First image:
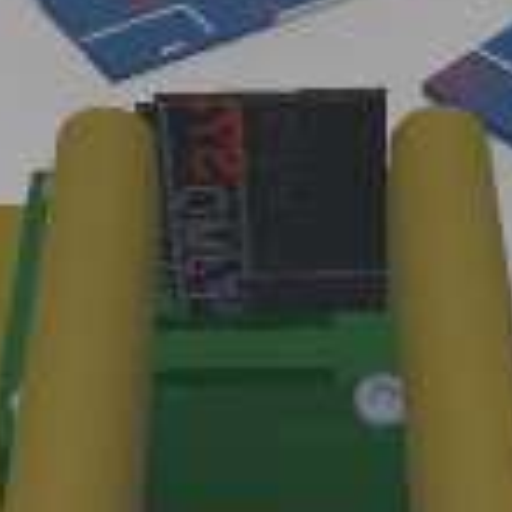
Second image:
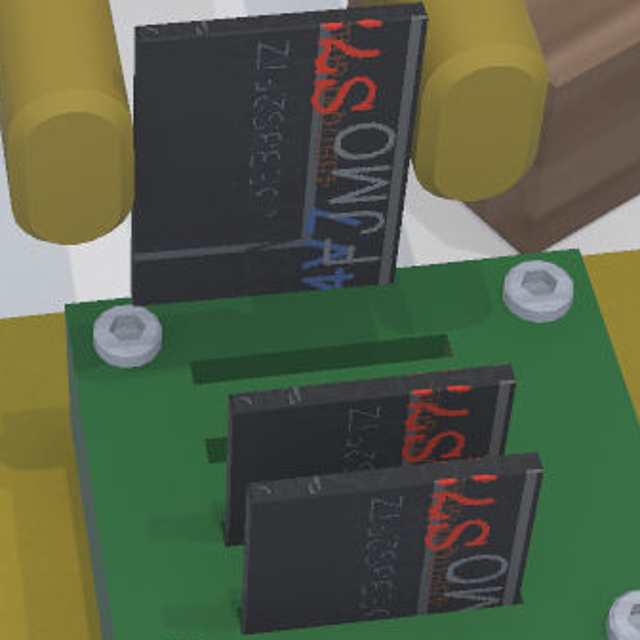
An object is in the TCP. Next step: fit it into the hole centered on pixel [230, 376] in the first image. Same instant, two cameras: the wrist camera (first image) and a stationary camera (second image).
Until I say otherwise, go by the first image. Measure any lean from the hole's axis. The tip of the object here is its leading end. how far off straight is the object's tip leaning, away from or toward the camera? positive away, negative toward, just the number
+3°

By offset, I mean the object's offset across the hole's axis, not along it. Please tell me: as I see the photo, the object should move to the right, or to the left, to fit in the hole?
To the left

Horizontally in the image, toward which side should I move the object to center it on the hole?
The left.

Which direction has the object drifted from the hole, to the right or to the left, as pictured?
It has drifted to the right.

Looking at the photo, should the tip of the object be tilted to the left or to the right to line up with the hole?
To the left.

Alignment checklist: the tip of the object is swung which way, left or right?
right
